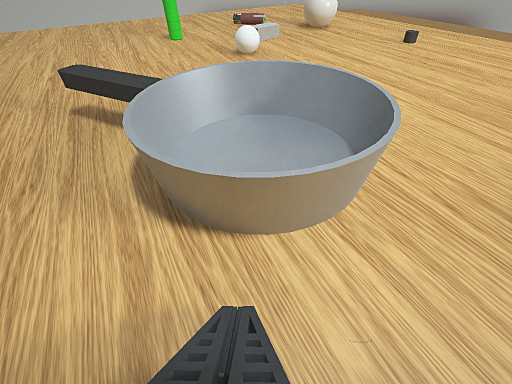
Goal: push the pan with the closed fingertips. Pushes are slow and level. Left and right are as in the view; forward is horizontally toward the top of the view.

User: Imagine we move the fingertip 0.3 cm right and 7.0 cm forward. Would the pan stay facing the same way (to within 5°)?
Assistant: Yes
